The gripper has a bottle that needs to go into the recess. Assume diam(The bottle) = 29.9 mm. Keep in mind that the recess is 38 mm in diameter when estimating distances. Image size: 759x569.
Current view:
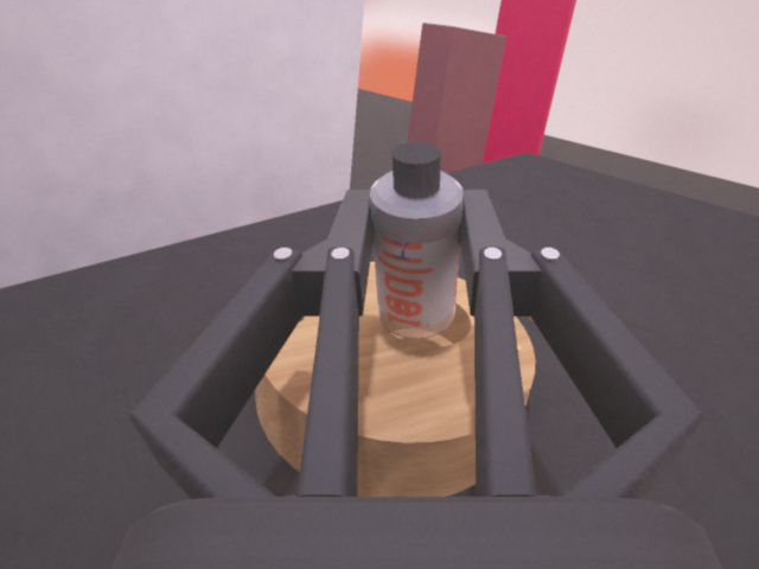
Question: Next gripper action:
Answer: Swing the bottle's tail end 6 degrees to the right and 14 degrees further from the camera, pivoting on its leading end. Shift the bottle 4 mm to the right and 6 mm further from the camera. Then slide it straight in.
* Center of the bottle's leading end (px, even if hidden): (416, 312)
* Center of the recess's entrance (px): (425, 316)
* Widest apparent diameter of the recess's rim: 93 px
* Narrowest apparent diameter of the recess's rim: 53 px
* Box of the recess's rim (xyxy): [378, 291, 470, 346]
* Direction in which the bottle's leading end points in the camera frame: [0.00, 0.82, 0.57]
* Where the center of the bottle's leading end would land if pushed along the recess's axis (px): (414, 323)
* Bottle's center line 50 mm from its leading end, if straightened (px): (435, 192)
